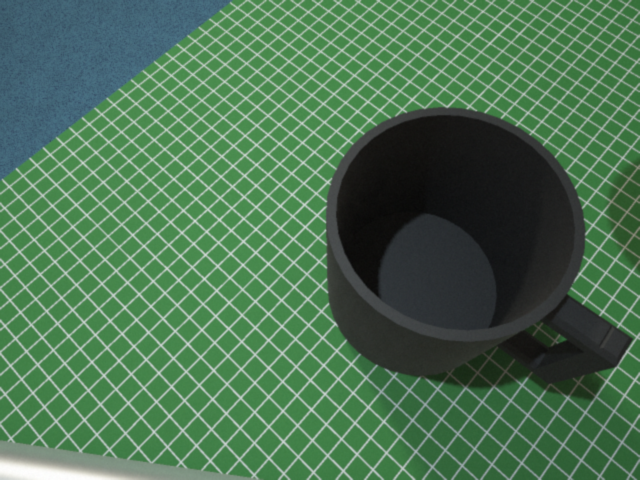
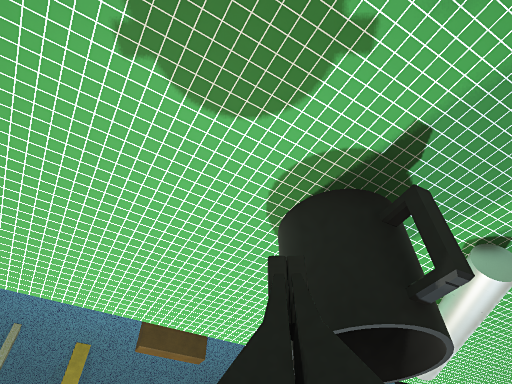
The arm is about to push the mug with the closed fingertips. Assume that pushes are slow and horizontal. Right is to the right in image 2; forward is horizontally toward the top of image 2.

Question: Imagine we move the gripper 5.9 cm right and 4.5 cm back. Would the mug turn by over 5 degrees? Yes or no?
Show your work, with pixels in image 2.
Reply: The push goes from (285, 265) to (400, 317).
In image 2, it goes mostly right.
The center of mass is at (353, 272). Projected to the push's height, it's at (370, 340).
The push's line passes above the center of mass.
Pushing right, above the center of mass, turns it clockwise.
Answer: Yes
